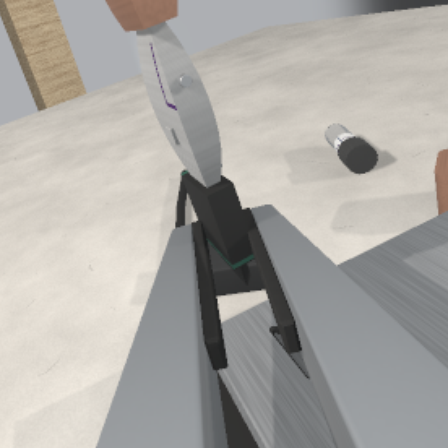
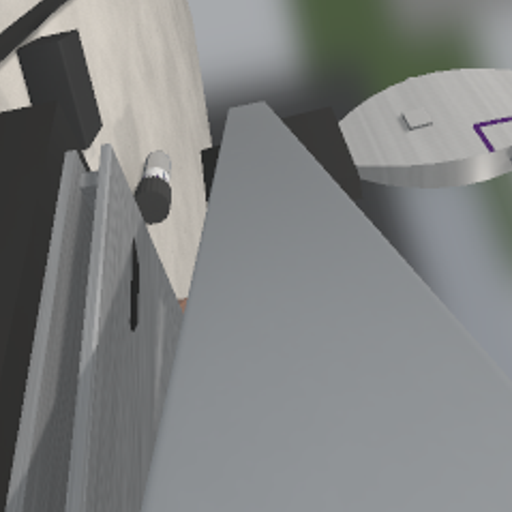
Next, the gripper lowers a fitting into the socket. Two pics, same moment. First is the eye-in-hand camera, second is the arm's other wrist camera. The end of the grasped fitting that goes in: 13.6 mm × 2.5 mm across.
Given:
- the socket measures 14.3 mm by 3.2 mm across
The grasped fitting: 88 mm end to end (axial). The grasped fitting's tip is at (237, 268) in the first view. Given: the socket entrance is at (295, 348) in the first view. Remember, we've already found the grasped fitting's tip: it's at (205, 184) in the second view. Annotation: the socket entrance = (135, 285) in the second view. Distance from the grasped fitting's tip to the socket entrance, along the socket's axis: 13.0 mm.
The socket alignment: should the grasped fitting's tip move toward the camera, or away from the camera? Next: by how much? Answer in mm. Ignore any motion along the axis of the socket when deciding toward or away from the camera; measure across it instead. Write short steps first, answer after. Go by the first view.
The first view: tip at (237, 268), socket at (295, 348)
The second view: tip at (205, 184), socket at (135, 285)
Let g be the gap along the axis, d the offset away from the first view's camera, and s the offset to the right in the first view
s ≈ -7.8 mm
In the first view it looks 17.6 mm out along the axis: 0.68 g + 0.73 d + 0.04 s = 17.6
In the second view it looks 13.8 mm out along the axis: 0.97 g + 0.19 d + 0.15 s = 13.8
Solving: g = 13.0 mm, d = 12.4 mm
Answer: toward, 12.4 mm
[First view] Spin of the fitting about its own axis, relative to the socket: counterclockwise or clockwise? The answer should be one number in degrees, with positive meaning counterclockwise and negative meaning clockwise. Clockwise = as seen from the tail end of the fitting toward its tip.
+1
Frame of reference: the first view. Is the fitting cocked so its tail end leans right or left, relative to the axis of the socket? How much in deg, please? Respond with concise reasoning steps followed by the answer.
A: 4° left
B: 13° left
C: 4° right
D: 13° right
Tip at (237, 268)
50 mm back along its center line: (163, 62)
If it were straight, that would be at (178, 56)
The difference has a component of 16.1 px left
At about 5.2 px/mm, that's 16.1 / 5.2 = 3.1 mm
Its tail end leans asin(3.1 / 50) = 4° that way, so its tip points right
Answer: A
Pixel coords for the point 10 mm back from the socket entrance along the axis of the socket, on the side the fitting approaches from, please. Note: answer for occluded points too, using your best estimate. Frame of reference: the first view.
(286, 310)
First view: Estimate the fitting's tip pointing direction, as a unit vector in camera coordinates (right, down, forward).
[0.34, 0.89, 0.31]
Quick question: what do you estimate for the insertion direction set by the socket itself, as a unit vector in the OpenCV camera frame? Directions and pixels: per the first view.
[0.28, 0.91, 0.30]
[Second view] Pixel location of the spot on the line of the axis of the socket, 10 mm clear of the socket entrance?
(198, 274)
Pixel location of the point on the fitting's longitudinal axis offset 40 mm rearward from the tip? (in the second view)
(443, 126)
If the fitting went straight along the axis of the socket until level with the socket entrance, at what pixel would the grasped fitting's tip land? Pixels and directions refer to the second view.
(131, 198)
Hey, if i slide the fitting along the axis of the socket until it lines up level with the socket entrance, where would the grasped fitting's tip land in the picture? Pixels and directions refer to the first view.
(249, 312)
